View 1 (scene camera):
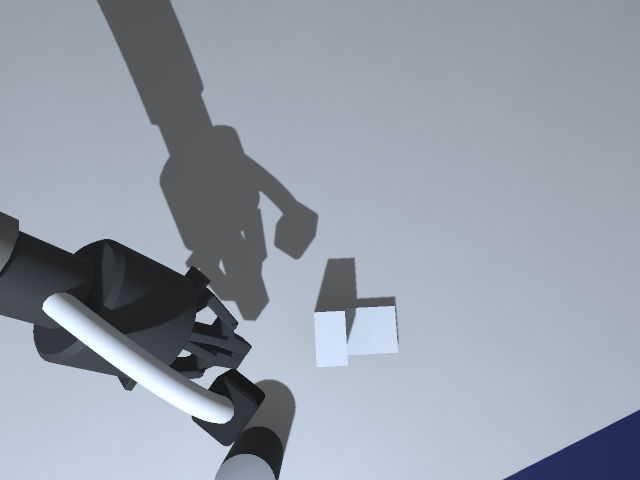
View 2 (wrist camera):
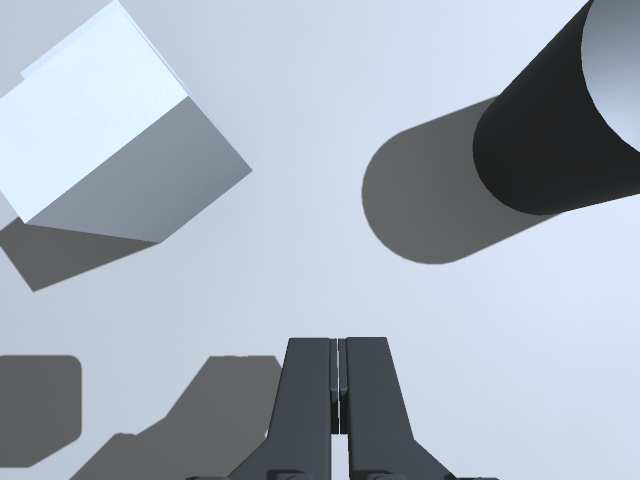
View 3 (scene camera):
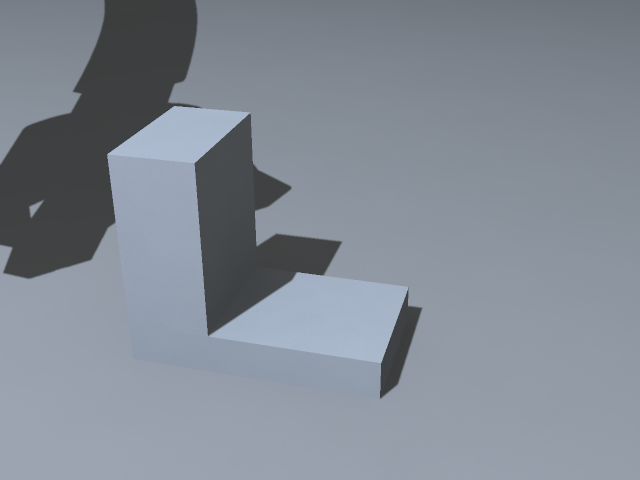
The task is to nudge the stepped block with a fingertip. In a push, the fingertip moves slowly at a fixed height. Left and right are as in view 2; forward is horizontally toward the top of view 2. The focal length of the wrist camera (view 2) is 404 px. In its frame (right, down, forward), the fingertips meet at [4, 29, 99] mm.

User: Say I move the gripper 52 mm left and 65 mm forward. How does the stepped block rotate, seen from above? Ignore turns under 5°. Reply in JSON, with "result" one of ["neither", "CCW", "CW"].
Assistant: {"result": "CCW"}
